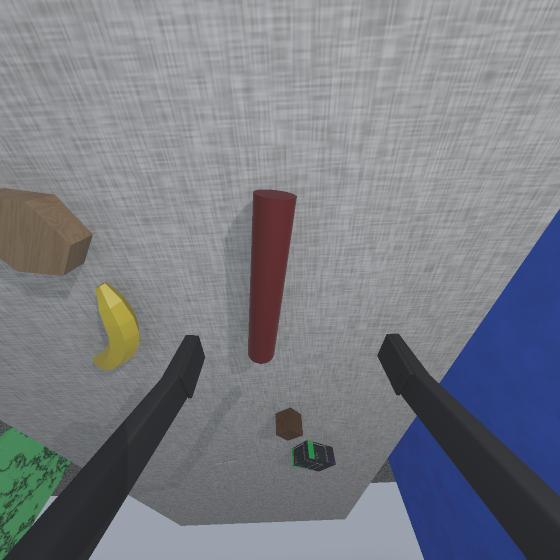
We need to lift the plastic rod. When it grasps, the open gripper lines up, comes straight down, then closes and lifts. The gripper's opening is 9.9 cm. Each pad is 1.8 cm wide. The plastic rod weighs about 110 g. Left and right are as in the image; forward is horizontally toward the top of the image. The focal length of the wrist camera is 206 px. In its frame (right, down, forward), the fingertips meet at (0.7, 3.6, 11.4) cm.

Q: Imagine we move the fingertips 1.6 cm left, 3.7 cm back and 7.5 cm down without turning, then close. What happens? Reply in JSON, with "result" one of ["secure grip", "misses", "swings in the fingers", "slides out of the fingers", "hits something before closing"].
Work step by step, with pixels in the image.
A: Open fingertips: (217, 307) and (320, 307)
Their height above the table: 1.4 cm
Way in: clear.
The fingers overlap it by 1.6 cm from their tips.
Width at the pads: 3.0 cm
Once gripped, the pads press on it head-on.
Weight: about 110 g
Center of mass: (266, 292), 1.9 cm horizontally from the middle of where it's gripped
The pads can hold that.
Answer: {"result": "secure grip"}

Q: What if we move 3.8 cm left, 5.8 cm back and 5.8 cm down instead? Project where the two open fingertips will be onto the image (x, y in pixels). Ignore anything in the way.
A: (192, 337) and (298, 336)

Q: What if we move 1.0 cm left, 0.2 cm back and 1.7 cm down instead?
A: (194, 326) and (352, 325)

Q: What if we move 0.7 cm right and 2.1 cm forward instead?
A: (207, 318) and (405, 317)

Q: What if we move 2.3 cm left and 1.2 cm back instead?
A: (167, 360) and (337, 359)
